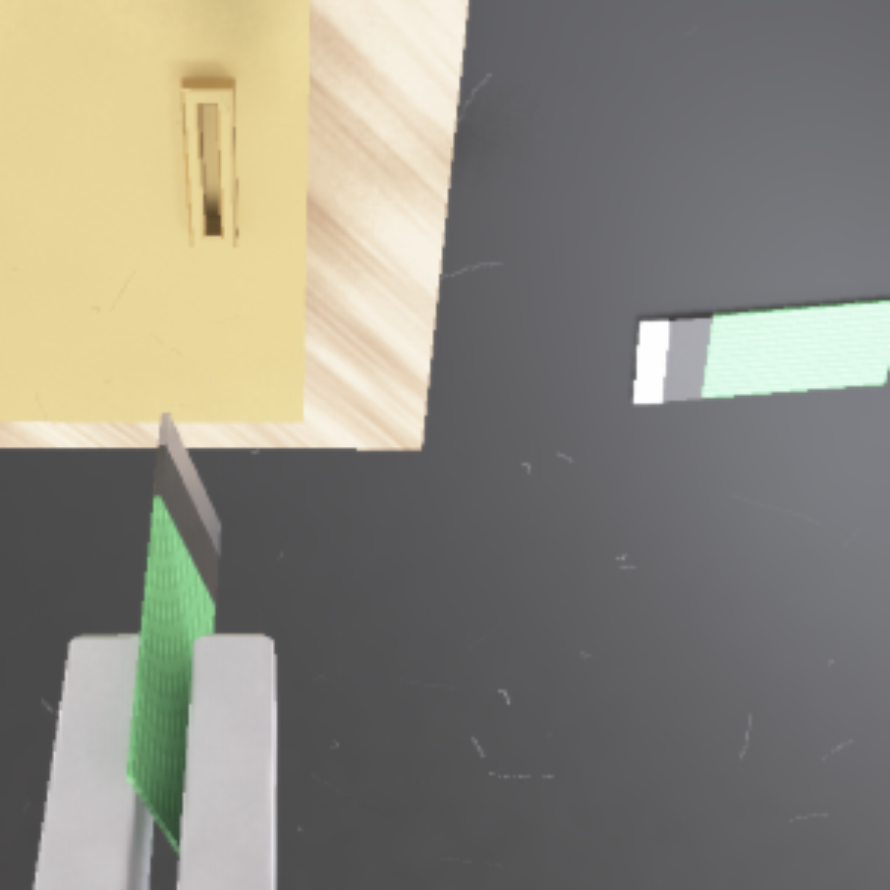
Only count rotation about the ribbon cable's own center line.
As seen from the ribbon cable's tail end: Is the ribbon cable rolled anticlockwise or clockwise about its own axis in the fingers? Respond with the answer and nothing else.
Anticlockwise
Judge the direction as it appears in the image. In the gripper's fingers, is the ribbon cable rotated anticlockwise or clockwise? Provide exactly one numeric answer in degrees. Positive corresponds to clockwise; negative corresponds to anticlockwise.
-14
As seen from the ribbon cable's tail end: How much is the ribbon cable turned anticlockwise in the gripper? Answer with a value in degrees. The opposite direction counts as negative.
14
